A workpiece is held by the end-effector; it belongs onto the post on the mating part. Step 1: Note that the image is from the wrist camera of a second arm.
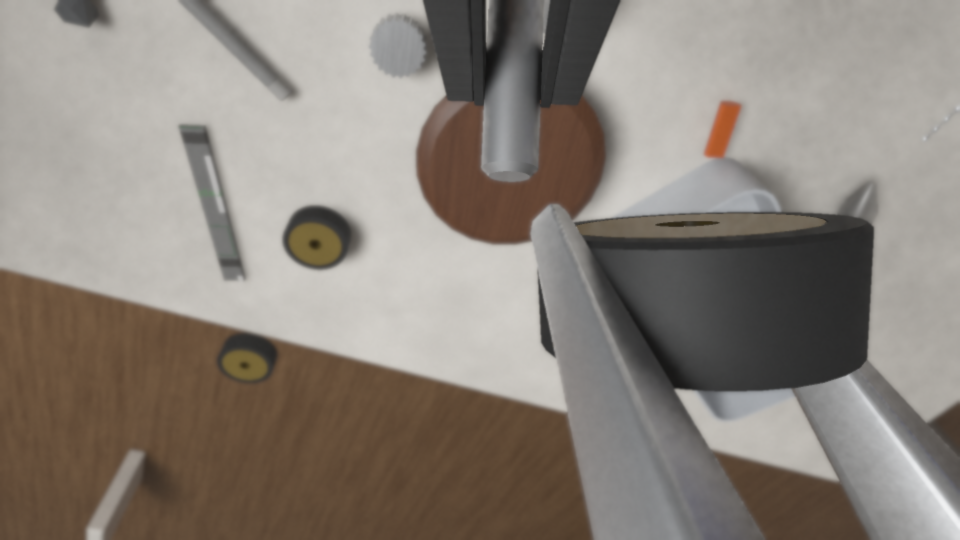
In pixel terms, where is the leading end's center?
(686, 223)
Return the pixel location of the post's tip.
(509, 176)
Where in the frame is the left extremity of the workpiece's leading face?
(536, 230)
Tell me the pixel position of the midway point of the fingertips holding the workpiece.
(649, 220)
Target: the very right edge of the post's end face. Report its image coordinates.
(529, 176)
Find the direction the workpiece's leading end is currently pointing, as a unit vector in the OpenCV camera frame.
[-0.07, -0.98, -0.16]
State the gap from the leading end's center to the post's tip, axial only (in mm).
6 mm
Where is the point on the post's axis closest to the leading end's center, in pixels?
(507, 218)
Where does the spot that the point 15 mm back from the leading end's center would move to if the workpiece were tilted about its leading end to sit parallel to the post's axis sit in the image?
(685, 325)
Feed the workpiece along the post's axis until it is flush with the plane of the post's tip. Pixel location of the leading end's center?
(687, 180)
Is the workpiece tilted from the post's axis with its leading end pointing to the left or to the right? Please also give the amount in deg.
left, 3.3°
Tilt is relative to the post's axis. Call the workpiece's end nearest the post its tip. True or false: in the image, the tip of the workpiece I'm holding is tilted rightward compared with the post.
False
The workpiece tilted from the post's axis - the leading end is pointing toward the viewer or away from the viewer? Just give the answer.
toward
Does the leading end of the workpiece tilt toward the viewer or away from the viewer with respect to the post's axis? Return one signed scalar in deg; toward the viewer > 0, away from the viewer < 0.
+14.7
